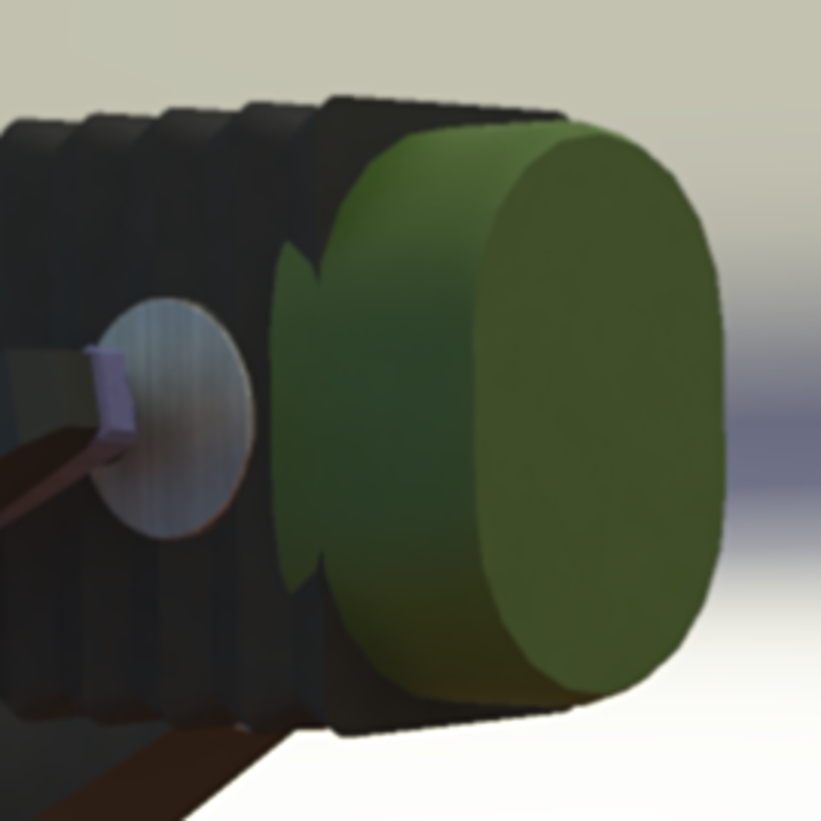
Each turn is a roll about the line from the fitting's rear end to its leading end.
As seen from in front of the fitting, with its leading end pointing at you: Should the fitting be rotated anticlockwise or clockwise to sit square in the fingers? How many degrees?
Clockwise, 5 degrees

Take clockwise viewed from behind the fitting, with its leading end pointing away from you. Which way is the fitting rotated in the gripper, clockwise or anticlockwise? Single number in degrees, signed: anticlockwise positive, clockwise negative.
-5

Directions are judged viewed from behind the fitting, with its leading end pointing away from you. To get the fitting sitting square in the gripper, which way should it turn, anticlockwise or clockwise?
Anticlockwise

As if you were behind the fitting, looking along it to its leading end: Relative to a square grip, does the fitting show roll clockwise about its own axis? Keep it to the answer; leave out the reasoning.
Yes
